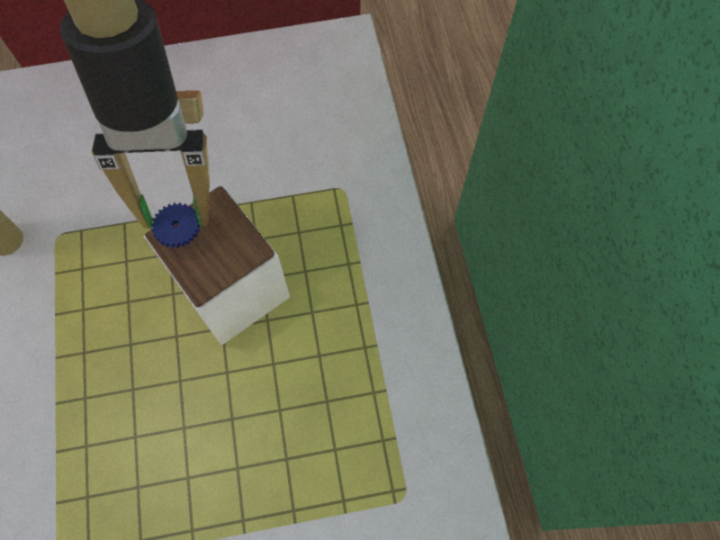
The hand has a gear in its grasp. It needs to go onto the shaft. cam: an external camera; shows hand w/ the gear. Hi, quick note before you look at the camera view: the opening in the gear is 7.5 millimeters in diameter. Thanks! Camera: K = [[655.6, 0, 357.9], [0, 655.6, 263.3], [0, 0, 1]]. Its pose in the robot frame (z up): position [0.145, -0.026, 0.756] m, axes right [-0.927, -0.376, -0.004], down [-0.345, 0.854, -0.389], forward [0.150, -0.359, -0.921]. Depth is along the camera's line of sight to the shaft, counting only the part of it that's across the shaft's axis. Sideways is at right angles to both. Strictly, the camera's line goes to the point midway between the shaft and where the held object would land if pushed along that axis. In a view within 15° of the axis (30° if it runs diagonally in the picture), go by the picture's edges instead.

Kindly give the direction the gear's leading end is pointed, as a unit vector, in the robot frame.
[0.00, 0.00, -1.00]
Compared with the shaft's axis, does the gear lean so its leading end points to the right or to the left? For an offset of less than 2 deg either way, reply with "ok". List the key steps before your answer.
Leading end at [177, 226]
10 mm back along its center line: [174, 222]
If it were straight, that would be at [174, 222]
The difference has a component of 0.0 px to the left
At about 1.05 px/mm, that's 0.0 / 1.05 = 0.0 mm
Its back end leans asin(0.0 / 10) = 0° that way
Answer: ok
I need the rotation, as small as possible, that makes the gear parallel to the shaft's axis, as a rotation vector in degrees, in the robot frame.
[0, 0, 0]
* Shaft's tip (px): [177, 226]
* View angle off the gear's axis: 30 deg
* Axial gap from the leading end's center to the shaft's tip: 0.4 mm
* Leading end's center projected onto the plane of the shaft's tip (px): [177, 227]
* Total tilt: 0 deg
